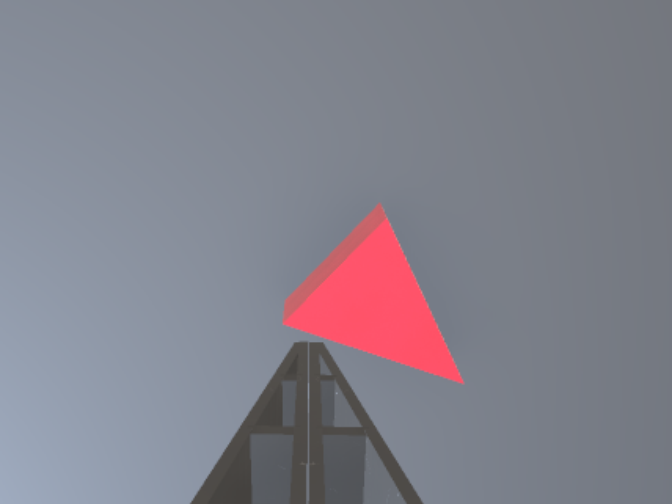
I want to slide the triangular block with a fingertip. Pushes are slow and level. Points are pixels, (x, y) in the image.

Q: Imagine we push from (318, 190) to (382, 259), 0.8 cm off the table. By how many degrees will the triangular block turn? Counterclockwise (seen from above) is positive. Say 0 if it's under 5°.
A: -24
